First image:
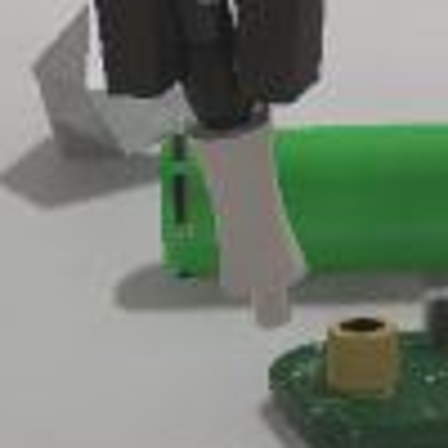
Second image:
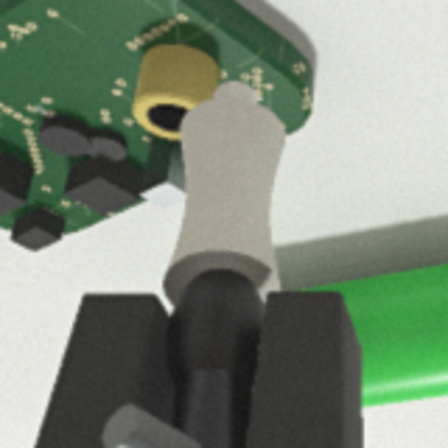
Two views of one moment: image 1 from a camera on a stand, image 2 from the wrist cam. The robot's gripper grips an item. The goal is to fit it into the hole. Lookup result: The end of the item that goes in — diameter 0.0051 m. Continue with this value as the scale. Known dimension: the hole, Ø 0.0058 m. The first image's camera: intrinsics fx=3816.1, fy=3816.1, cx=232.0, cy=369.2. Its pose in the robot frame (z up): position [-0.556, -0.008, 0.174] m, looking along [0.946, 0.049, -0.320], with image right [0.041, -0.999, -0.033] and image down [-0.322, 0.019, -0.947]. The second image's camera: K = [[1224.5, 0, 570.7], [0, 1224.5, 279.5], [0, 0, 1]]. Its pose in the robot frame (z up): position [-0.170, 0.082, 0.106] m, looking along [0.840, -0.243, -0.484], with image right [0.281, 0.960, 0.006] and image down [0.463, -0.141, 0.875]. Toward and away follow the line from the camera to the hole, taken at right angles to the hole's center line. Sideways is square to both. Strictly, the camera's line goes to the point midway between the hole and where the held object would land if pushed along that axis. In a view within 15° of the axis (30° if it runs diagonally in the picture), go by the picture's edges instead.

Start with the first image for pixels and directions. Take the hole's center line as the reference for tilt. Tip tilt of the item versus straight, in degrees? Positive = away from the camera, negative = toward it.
+8.5°

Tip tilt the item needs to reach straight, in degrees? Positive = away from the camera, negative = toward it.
-8.5°

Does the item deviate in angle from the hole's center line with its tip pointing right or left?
Right

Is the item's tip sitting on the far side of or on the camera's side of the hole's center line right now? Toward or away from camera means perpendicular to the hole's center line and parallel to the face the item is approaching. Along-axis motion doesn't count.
Camera's side

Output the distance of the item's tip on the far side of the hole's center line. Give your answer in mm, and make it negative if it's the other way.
-4.0
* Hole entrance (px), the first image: (362, 325)
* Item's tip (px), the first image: (274, 320)
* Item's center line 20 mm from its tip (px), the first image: (243, 187)
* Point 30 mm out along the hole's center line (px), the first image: (357, 111)
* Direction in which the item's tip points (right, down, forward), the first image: [0.21, 0.87, 0.45]
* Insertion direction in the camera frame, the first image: [0.03, 0.95, 0.32]
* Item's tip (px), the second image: (236, 97)
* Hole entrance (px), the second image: (172, 118)
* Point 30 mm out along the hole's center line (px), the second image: (132, 333)
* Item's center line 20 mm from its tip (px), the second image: (227, 219)
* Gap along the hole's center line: 2.4 mm
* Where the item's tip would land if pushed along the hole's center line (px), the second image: (238, 81)
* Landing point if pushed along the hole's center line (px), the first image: (274, 337)

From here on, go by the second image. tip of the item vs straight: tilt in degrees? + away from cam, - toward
+12.8°
